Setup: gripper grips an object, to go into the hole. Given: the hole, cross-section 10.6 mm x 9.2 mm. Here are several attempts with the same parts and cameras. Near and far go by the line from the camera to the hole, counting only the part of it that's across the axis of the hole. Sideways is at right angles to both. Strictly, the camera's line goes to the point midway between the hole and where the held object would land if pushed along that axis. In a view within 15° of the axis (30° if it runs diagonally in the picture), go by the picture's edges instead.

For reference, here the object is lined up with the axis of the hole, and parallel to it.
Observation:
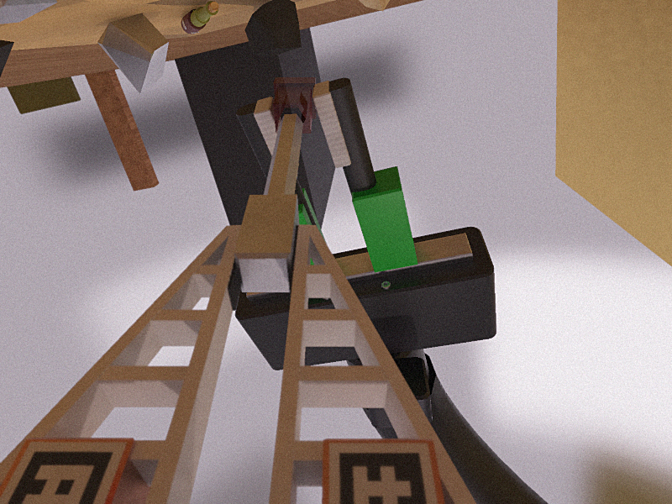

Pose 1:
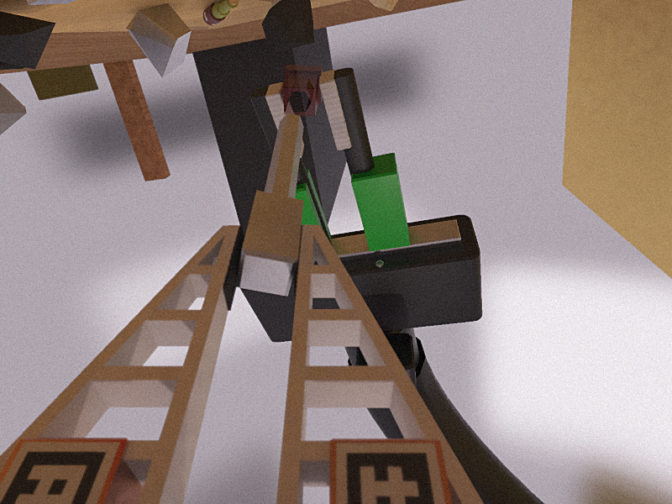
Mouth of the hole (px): (299, 101)
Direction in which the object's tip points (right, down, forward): [0.01, -0.64, 0.77]

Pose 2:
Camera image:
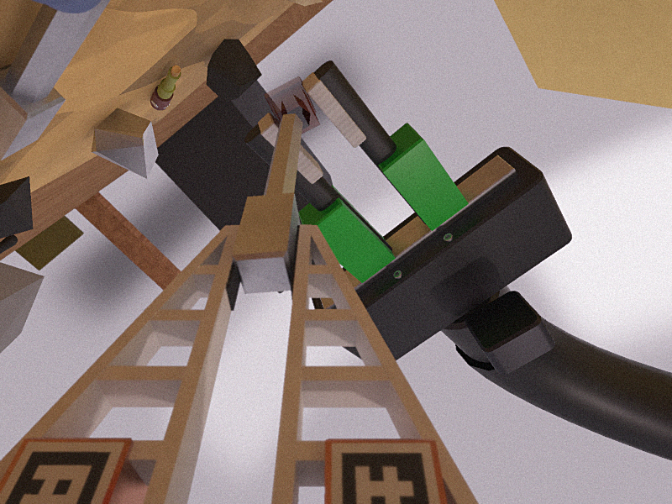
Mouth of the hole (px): (298, 119)
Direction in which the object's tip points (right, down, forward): [0.01, -0.64, 0.77]

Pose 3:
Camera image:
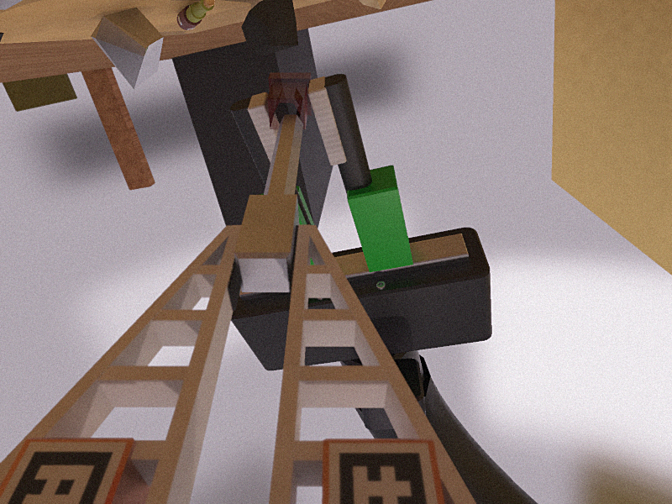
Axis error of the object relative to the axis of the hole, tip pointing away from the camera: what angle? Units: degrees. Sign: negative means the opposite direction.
0
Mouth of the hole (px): (286, 114)
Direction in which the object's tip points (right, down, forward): [0.01, -0.64, 0.77]

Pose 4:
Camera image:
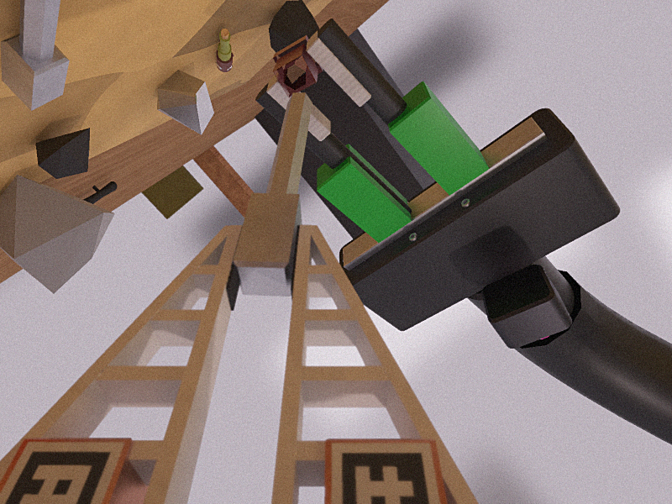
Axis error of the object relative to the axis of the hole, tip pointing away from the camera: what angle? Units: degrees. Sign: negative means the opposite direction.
-9
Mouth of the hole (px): (294, 77)
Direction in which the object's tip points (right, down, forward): [0.06, -0.73, 0.68]

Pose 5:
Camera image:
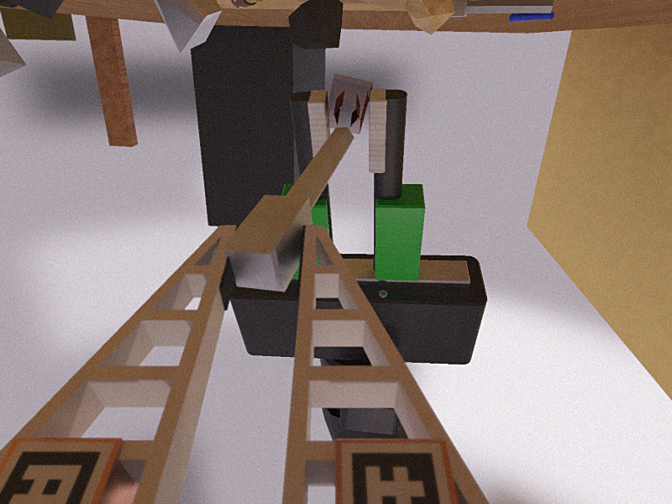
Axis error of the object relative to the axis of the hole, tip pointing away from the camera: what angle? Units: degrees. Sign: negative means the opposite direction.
2
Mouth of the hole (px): (346, 116)
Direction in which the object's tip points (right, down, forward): [0.28, -0.57, 0.78]

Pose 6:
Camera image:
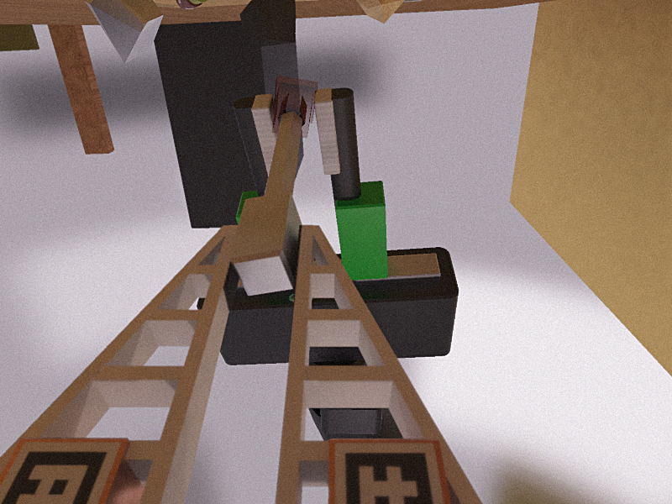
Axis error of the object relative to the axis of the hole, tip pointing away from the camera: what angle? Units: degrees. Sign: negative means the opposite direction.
0
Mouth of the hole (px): (291, 121)
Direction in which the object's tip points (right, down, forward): [0.01, -0.65, 0.76]

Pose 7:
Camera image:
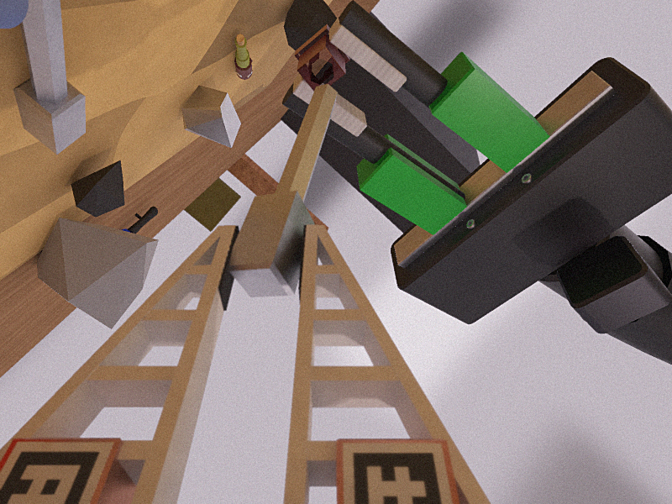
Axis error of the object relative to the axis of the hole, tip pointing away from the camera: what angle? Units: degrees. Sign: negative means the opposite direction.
-11
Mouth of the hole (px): (321, 72)
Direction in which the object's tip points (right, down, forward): [0.19, -0.76, 0.63]
